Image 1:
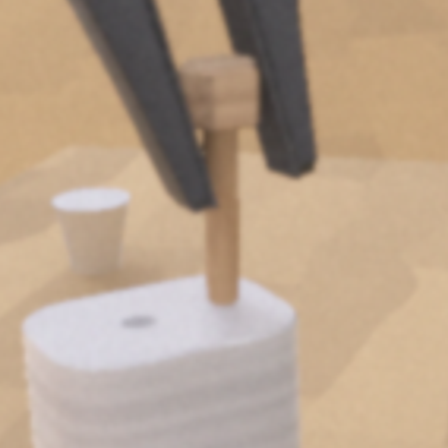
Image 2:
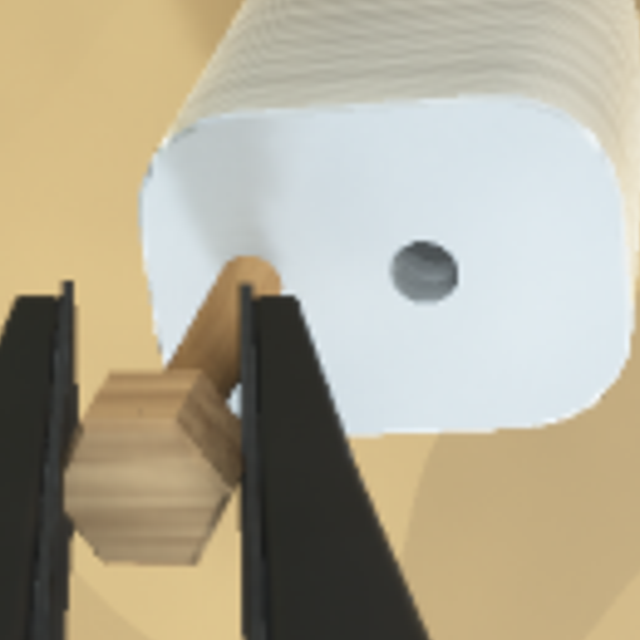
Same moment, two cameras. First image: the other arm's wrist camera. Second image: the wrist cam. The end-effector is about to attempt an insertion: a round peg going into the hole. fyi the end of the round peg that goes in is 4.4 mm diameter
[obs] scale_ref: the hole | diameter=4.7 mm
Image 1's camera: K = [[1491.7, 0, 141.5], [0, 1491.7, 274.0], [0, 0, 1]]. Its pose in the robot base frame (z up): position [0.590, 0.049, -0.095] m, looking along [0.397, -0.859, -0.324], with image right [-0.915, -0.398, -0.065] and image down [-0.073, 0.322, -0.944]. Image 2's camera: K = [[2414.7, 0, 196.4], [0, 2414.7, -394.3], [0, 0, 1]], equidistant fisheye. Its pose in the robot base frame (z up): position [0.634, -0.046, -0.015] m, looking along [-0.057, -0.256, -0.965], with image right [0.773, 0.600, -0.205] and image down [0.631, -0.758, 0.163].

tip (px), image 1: (223, 302)
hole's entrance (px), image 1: (138, 322)
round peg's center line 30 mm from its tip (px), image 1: (219, 73)
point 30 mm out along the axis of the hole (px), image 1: (122, 88)
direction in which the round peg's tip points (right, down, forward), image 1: [0.04, 0.94, 0.35]
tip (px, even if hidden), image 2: (251, 281)
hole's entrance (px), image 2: (424, 272)
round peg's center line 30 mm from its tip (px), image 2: (142, 486)
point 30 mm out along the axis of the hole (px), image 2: (359, 495)
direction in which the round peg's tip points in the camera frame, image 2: [0.23, -0.13, 0.97]
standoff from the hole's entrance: 0.4 mm
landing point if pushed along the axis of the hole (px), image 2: (252, 279)
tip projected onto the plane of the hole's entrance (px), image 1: (223, 304)
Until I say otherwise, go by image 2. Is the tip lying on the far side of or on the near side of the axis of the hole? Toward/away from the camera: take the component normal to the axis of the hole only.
far side
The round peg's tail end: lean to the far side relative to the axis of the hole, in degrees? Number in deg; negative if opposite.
-1.4
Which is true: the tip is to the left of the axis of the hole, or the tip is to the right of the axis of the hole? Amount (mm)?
left, 10.8 mm
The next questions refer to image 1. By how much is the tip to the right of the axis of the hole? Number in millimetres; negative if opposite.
10.9
